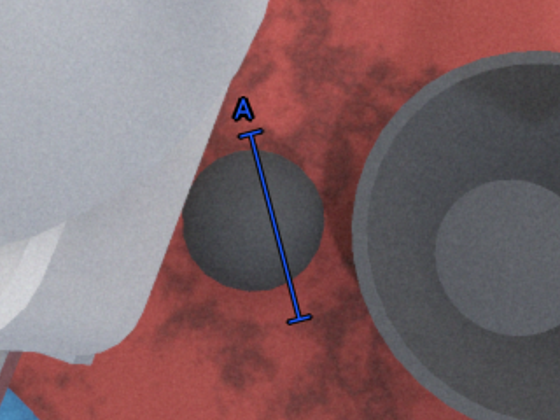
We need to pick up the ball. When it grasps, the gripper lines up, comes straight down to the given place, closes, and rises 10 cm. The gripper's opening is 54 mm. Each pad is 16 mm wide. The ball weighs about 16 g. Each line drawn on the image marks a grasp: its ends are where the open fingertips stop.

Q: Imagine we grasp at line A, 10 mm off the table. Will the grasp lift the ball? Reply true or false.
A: true
